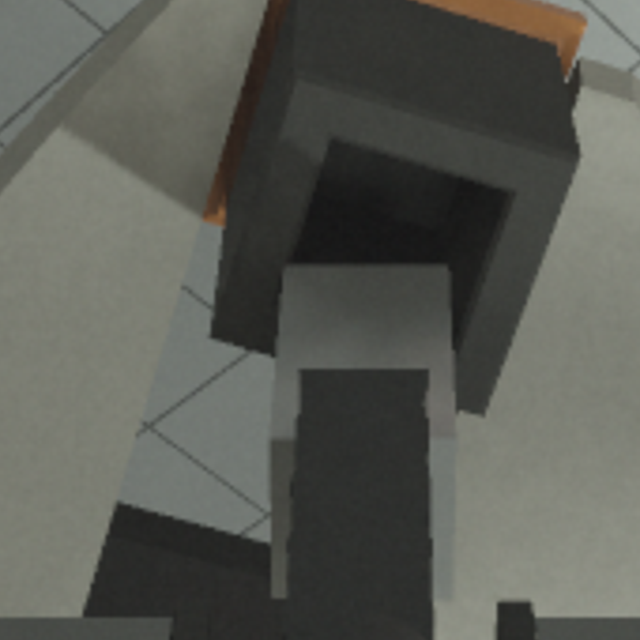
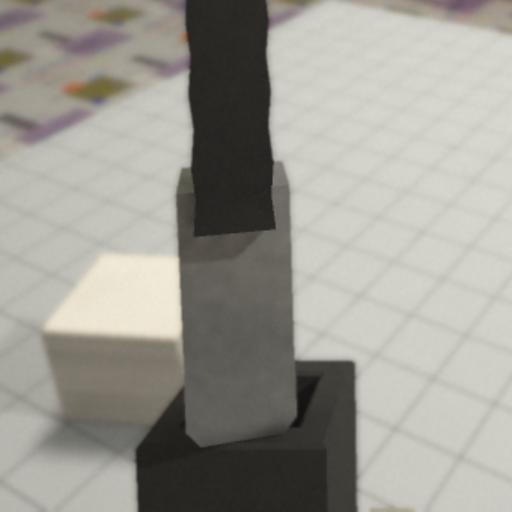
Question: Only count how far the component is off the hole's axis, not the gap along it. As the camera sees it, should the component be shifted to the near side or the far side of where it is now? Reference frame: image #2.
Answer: the far side

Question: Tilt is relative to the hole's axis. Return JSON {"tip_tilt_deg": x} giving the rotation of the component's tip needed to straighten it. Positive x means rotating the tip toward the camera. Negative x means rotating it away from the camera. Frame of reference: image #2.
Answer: {"tip_tilt_deg": 2}

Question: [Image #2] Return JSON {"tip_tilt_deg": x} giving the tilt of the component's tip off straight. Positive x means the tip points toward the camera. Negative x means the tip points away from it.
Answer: {"tip_tilt_deg": -2}

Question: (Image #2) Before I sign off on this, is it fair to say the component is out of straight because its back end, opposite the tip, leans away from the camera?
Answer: No

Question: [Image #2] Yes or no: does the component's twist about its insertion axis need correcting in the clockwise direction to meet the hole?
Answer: Yes

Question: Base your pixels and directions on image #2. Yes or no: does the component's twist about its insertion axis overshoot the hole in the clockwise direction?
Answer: No

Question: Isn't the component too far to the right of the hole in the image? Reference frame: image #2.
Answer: No

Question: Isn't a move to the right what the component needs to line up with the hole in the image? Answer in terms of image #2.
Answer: Yes
